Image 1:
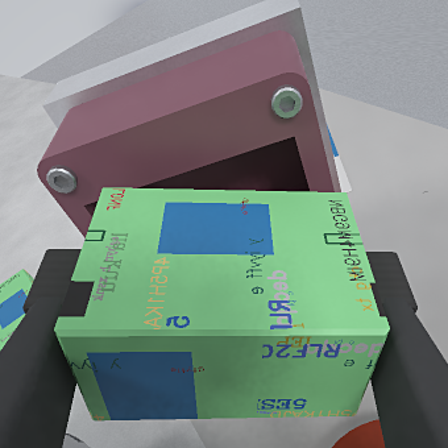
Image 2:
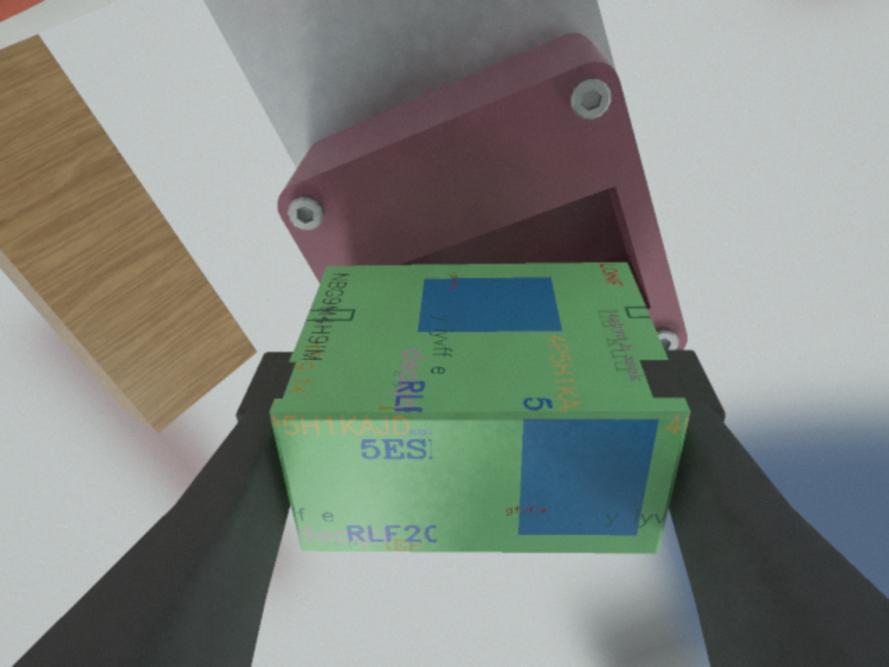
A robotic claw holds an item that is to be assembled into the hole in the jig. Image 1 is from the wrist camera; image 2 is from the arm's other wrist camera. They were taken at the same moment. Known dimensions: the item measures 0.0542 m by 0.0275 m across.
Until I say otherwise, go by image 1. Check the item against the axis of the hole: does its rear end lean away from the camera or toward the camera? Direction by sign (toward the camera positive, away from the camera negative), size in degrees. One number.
0

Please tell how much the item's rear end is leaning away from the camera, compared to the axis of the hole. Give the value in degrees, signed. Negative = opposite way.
0

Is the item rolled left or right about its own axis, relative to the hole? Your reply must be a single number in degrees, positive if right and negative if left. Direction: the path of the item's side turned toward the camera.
21

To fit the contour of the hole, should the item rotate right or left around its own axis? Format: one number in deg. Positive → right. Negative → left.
-21

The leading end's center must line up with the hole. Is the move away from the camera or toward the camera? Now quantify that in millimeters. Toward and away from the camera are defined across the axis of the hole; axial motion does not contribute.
away, 1 mm

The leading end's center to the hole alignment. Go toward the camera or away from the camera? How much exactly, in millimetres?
away, 1 mm
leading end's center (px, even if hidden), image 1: (227, 237)
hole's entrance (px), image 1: (207, 218)
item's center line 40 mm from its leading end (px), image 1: (227, 370)
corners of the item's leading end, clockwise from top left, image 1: (107, 188), (342, 193), (324, 277), (126, 276)
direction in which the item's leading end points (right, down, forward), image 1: [-0.05, -0.73, 0.68]
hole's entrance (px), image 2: (501, 295)
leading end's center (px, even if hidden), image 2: (475, 326)
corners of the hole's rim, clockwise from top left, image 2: (349, 283), (615, 185), (651, 308), (407, 385)
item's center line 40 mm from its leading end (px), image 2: (477, 477)
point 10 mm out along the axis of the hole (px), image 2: (503, 322)
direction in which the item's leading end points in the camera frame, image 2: [0.03, -0.55, 0.83]
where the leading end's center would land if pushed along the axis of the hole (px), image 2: (475, 301)
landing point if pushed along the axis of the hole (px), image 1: (227, 215)

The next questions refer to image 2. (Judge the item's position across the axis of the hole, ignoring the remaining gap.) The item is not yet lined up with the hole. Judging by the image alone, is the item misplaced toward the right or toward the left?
Toward the left

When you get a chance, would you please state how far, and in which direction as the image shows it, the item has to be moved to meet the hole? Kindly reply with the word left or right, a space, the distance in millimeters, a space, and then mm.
right 5 mm
